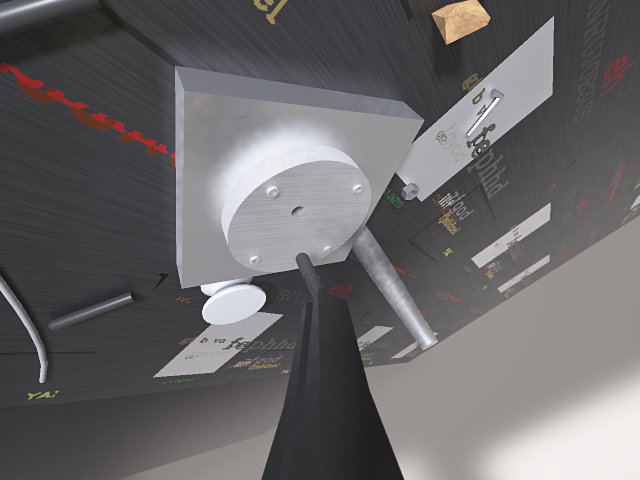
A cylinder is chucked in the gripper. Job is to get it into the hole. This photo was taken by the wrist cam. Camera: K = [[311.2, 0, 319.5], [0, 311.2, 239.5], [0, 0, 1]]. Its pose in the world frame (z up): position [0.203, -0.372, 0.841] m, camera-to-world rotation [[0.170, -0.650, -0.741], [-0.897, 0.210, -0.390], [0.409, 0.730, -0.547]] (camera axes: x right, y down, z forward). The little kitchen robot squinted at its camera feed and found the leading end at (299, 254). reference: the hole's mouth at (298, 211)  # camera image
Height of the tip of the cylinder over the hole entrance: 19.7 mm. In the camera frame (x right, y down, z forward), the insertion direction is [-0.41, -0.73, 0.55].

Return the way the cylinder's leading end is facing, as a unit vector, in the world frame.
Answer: [0.00, 0.00, -1.00]
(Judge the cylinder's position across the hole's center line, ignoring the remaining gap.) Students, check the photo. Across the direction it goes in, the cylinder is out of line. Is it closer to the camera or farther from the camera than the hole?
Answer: Farther
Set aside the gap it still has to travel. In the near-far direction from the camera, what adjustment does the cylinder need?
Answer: Move it nearer the camera.
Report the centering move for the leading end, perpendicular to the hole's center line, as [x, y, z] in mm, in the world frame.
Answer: [12.4, -5.4, 0.0]
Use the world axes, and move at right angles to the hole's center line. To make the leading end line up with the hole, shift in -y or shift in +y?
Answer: -y
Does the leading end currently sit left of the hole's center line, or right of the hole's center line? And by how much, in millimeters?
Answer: left, 10 mm
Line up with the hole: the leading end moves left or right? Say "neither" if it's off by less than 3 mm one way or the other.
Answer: right
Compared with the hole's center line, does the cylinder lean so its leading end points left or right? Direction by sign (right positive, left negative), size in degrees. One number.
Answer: 0
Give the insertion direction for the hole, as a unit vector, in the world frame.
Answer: [0.00, 0.00, -1.00]
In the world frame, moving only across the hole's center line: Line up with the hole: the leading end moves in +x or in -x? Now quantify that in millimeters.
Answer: +x, 12 mm
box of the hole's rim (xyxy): [291, 206, 304, 216]
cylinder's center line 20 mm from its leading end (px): (314, 283)
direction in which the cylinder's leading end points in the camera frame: [-0.41, -0.73, 0.55]
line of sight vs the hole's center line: 50°
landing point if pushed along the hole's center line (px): (287, 228)
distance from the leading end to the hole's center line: 14 mm
